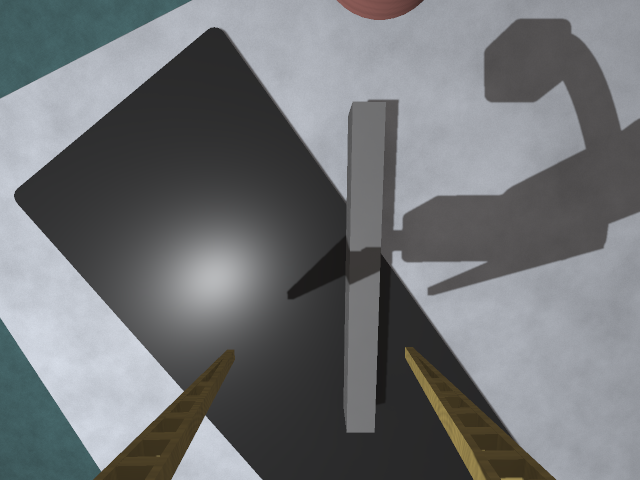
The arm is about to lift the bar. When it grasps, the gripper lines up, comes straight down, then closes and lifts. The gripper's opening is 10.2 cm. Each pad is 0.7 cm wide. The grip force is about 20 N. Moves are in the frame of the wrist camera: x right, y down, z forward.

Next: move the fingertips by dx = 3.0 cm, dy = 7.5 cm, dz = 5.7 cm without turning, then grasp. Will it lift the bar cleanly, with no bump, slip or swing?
Yes.

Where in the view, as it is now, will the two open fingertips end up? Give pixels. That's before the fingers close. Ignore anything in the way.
(294, 413) and (417, 411)

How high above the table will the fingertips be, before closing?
1.2 cm

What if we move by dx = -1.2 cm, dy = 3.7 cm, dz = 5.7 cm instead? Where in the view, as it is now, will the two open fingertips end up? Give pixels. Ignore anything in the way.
(244, 367) and (367, 365)

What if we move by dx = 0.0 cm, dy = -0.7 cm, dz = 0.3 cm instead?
(236, 340) and (403, 338)

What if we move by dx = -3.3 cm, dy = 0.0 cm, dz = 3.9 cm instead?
(208, 330) and (344, 328)

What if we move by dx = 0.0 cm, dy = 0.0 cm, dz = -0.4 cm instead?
(232, 357) and (407, 355)

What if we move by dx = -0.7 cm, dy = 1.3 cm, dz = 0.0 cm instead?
(223, 376) and (393, 373)
